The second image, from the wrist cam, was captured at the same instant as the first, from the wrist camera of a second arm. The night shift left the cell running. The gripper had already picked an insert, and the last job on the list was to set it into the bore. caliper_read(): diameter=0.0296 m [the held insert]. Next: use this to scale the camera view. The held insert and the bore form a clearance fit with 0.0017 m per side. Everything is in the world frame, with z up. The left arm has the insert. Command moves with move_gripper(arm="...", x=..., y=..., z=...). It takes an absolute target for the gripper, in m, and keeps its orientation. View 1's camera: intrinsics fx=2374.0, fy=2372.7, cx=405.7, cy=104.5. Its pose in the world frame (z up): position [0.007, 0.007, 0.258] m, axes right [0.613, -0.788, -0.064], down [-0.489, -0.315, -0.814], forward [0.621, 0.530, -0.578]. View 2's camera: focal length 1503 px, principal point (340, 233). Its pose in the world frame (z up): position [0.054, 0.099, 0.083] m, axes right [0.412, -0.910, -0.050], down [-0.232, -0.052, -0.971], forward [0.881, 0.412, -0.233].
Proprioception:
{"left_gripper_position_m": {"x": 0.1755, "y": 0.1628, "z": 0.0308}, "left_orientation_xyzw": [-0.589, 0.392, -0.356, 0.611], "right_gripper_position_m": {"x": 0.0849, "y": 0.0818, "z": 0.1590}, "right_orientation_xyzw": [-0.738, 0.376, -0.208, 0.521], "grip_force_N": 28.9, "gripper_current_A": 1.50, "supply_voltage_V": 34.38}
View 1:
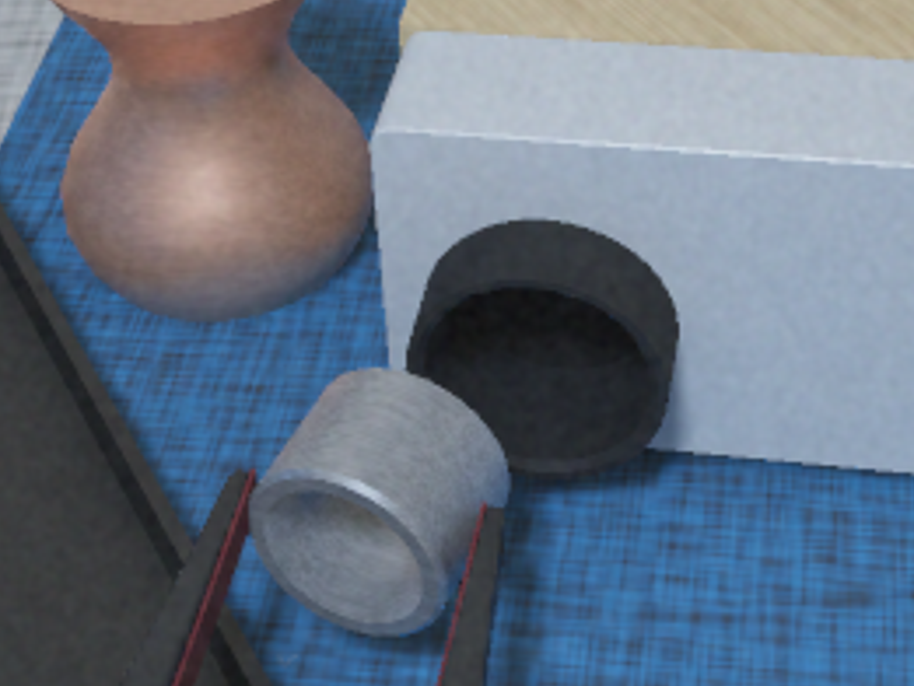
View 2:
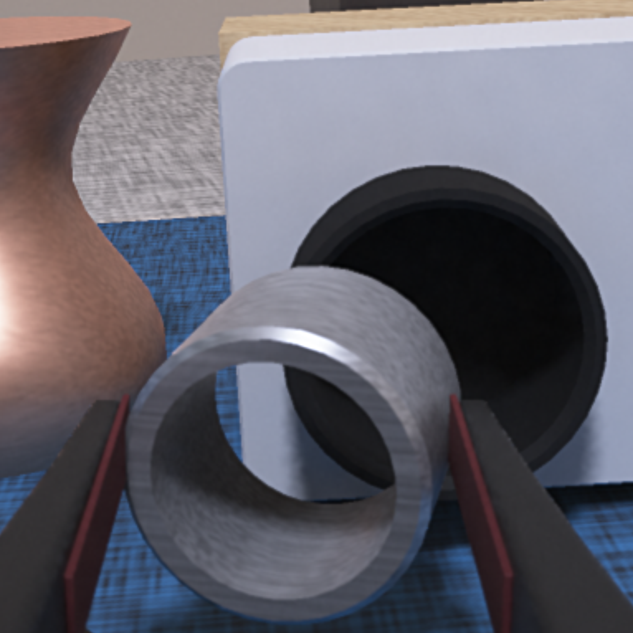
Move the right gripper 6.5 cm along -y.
move_gripper(arm="right", x=0.0849, y=0.0168, z=0.1590)

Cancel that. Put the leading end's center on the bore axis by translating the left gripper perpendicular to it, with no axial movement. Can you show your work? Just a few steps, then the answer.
Now at {"x": 0.1755, "y": 0.1628, "z": 0.0308}
Move by {"x": 0.0065, "y": -0.0132, "z": -0.0003}
x: 0.1755 + 0.0065 = 0.1820
y: 0.1628 - 0.0132 = 0.1496
z: 0.0308 - 0.0003 = 0.0305
Answer: move_gripper(arm="left", x=0.1820, y=0.1496, z=0.0305)
